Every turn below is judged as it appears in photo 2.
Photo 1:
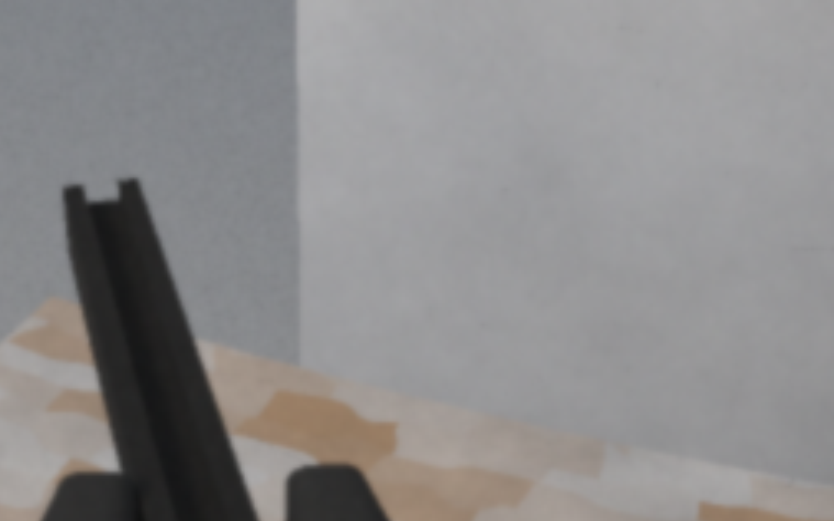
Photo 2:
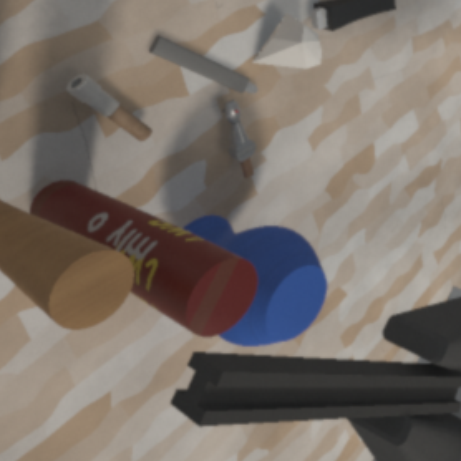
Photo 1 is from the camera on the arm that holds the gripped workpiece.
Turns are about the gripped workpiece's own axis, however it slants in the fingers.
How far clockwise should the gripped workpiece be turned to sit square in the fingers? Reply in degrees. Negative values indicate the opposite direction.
-1
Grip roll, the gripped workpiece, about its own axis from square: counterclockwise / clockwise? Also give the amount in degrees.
clockwise, 1°
